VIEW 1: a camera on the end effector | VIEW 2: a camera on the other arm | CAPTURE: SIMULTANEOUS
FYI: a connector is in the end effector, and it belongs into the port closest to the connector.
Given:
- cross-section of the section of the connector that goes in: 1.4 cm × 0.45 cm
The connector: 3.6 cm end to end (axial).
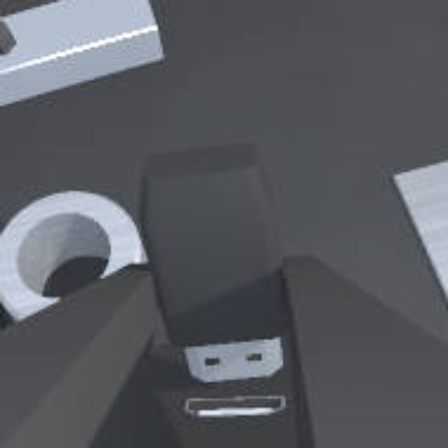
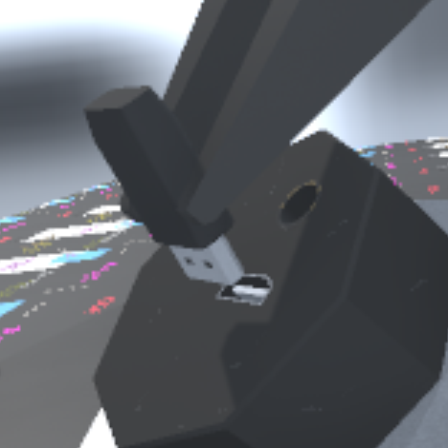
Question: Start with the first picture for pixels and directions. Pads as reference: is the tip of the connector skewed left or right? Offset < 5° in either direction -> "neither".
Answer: neither
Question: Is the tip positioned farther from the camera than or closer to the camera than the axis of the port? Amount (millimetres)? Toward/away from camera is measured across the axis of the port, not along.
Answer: Farther, 1 mm
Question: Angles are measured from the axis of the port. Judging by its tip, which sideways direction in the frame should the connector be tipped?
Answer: Left
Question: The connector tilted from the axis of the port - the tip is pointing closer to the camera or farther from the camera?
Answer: Farther
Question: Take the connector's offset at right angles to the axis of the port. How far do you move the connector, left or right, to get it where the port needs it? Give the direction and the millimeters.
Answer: 1 mm left
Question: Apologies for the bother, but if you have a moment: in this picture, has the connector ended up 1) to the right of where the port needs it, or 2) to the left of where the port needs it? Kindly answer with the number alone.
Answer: 1
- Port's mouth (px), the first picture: [235, 406]
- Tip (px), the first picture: [237, 369]
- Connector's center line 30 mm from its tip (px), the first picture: [206, 203]
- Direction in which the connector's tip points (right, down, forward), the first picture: [0.10, 0.87, 0.49]
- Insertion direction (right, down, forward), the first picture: [0.04, 0.98, 0.19]
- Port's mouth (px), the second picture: [246, 287]
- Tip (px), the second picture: [218, 274]
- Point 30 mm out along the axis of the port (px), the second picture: [122, 186]
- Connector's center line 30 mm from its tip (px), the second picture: [135, 131]
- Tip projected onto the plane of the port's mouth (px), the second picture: [241, 292]
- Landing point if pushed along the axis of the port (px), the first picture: [239, 403]
